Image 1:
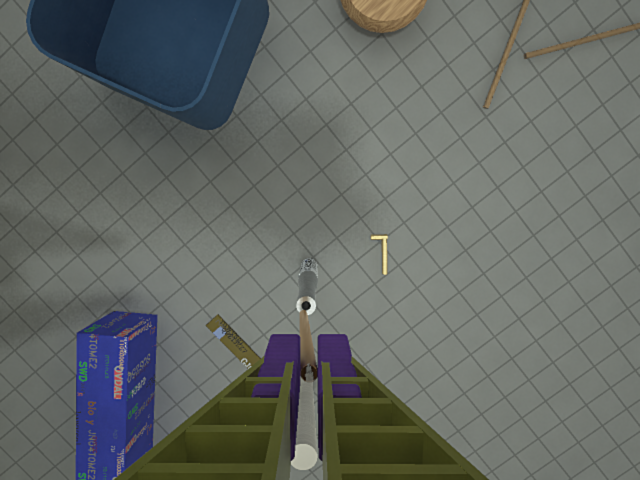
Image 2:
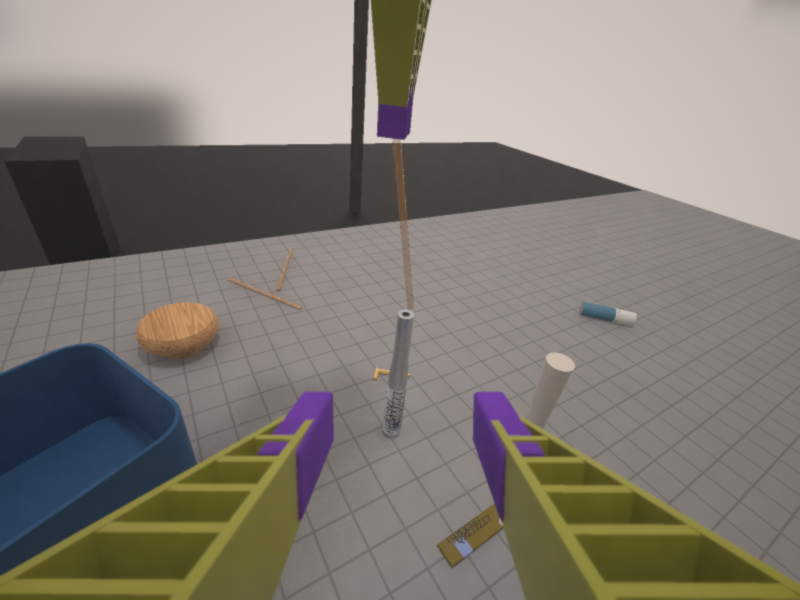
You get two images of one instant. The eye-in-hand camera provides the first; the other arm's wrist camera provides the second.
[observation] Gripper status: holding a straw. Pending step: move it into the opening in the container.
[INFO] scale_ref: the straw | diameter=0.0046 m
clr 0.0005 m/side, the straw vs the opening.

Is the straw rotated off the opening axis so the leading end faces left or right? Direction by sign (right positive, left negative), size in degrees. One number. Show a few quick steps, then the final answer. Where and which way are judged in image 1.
Leading end at x=303, y=314
50 mm back along its center line: x=304, y=329
If it were straight, that would be at x=299, y=350
The difference has a component of 3.1 px right
At about 2.32 px/mm, that's 3.1 / 2.32 = 1.3 mm
Its rear end leans asin(1.3 / 50) = 1° that way, so its leading end points left
Answer: -1
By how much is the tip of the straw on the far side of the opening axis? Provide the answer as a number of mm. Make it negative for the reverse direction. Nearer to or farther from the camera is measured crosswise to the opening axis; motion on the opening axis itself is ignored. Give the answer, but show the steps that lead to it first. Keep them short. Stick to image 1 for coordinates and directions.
Image 1: leading end at x=303, y=314, opening at x=306, y=305
Image 2: leading end at x=410, y=308, opening at x=405, y=314
Let g be the gap along the axis, d the offset away from image 1's camera, and s the offset to the right in image 1
s ≈ -1.2 mm
In image 1 it looks 4.7 mm out along the axis: 0.29 g + 0.96 d + 0.01 s = 4.7
In image 2 it looks 4.5 mm out along the axis: 0.82 g - 0.09 d + 0.56 s = 4.5
Solving: g = 6.6 mm, d = 2.9 mm
Answer: 2.9
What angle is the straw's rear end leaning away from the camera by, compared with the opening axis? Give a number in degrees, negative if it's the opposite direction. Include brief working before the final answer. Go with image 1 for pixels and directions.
If it were straight, the straw would be seen about 18° from end-on
It's seen about 7° from end-on
Its rear end leans 18 - 7 = 11° toward the camera, so its leading end points away from the camera
Answer: -11
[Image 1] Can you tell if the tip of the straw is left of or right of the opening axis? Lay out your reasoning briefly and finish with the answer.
Leading end at x=303, y=314, opening at x=306, y=305
Gap along the axis ≈ 6.6 mm
Pushed straight in, it lands at x=303, y=310
Its miss has a component of 2.1 px left
Scale that way ≈ 1.73 px/mm
Offset = 2.1 / 1.73 = 1.2 mm
Answer: Left
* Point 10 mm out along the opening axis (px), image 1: x=305, y=311
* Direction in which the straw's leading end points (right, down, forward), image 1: [-0.03, 0.05, 1.00]
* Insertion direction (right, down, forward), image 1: [0.01, -0.13, 0.99]
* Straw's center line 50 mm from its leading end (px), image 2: x=404, y=236
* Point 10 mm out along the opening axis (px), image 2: x=407, y=301
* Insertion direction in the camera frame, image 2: [-0.10, 0.84, 0.54]
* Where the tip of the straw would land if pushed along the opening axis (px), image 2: x=409, y=316
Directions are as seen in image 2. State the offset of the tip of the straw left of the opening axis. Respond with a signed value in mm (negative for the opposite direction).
-2.7
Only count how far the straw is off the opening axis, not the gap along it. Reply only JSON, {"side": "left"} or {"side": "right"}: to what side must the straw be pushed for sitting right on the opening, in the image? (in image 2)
{"side": "left"}
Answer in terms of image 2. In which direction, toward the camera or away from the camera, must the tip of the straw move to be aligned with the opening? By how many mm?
Away, 1.6 mm
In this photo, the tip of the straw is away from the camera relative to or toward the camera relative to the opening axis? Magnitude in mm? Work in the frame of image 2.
Toward, 1.6 mm
